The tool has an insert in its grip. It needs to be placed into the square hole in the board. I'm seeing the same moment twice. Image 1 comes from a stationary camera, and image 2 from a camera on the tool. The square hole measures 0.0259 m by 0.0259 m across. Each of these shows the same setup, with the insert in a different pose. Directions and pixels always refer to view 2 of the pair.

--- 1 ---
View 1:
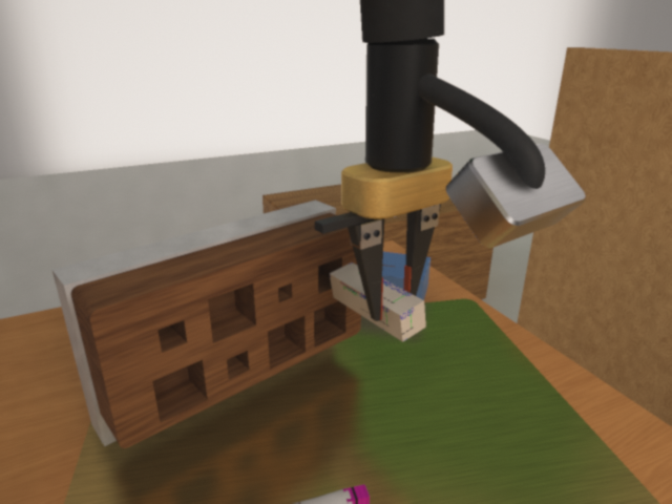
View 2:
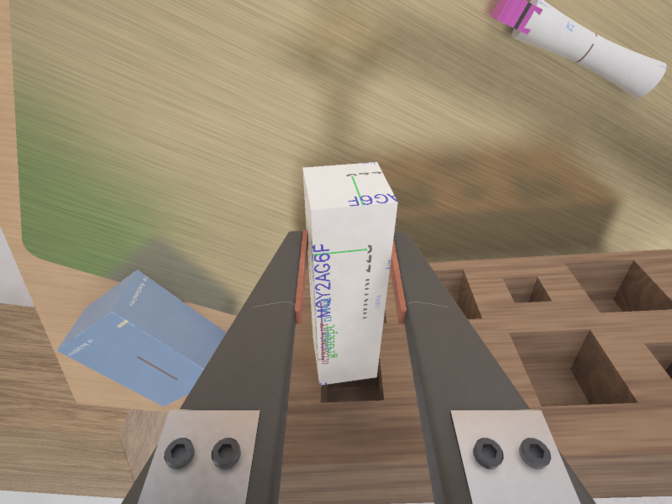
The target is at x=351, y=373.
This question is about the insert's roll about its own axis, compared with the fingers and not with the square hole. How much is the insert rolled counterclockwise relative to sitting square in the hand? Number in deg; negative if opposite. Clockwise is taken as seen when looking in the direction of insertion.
9

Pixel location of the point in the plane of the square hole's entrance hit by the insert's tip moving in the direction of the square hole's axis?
x=345, y=374

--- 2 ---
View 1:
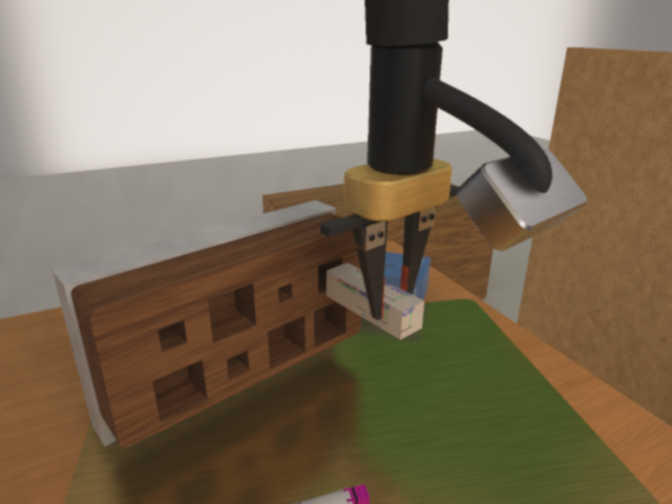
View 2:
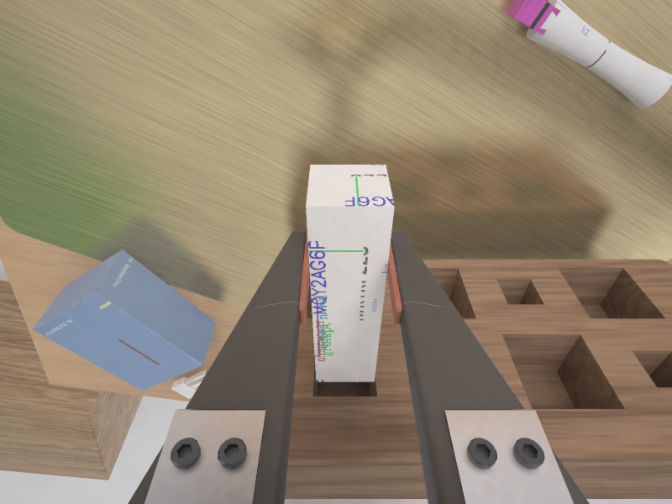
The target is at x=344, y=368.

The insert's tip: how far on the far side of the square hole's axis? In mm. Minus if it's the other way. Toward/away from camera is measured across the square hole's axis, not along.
0.0

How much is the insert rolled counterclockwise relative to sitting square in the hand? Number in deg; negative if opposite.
0

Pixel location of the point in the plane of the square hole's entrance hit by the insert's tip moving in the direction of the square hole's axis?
x=344, y=368

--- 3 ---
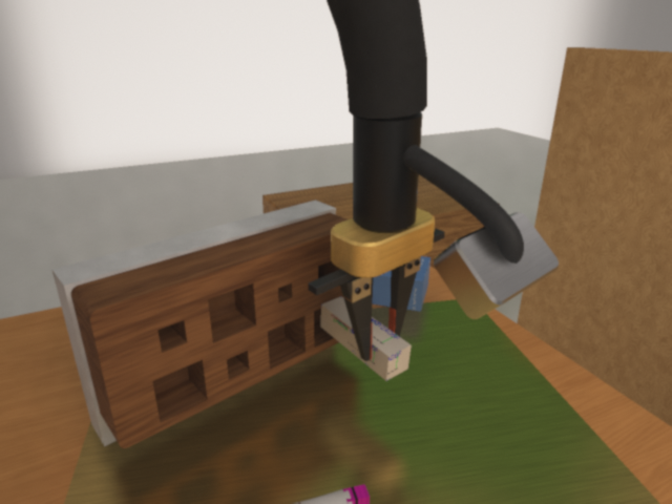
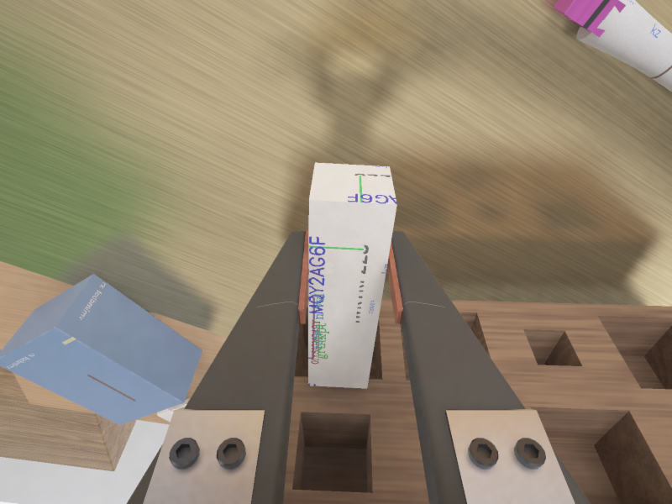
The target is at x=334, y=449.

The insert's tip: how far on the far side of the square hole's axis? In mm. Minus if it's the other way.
33.2

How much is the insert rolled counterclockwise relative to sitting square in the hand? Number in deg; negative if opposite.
-1

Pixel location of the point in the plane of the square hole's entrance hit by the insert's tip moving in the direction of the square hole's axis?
x=338, y=365

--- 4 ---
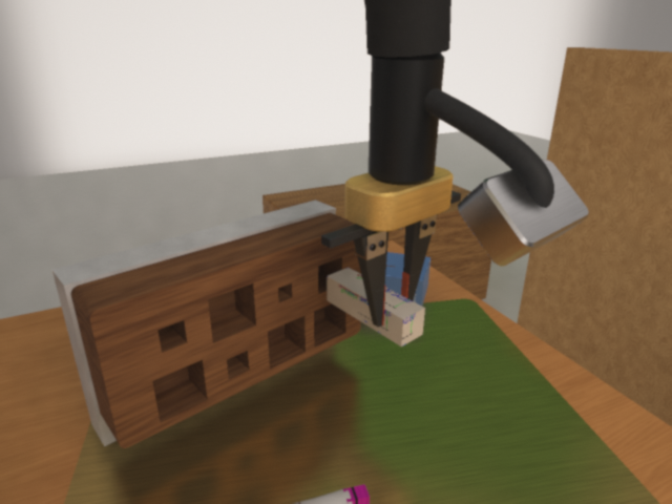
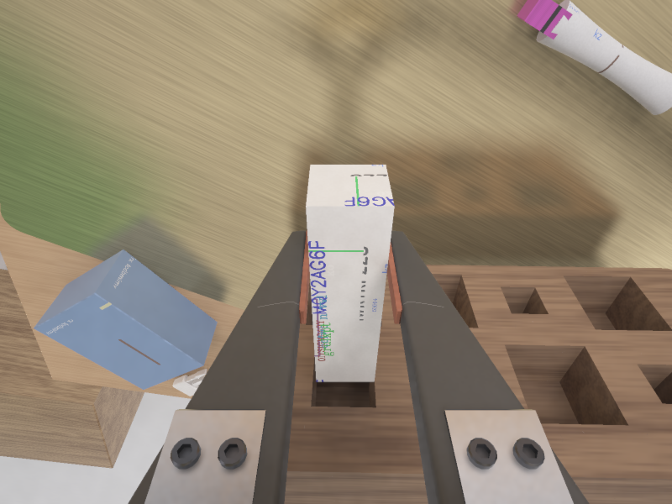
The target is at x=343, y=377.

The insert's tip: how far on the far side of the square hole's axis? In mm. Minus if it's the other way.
3.8

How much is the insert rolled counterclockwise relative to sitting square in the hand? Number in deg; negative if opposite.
0

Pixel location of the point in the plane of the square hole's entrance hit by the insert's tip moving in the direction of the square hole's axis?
x=344, y=369
